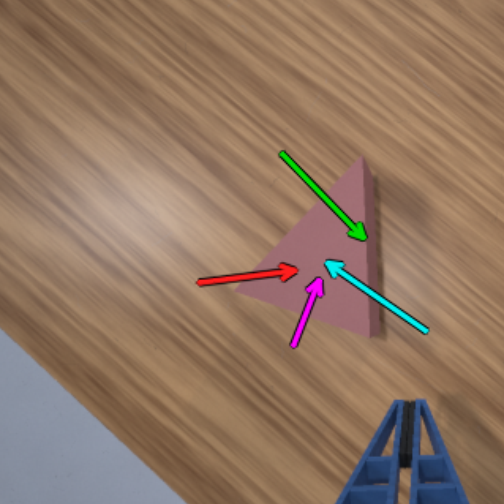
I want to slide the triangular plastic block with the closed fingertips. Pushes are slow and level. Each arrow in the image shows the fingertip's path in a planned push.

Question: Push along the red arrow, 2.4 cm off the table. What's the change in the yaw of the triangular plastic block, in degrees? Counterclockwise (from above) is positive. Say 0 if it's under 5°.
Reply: 12
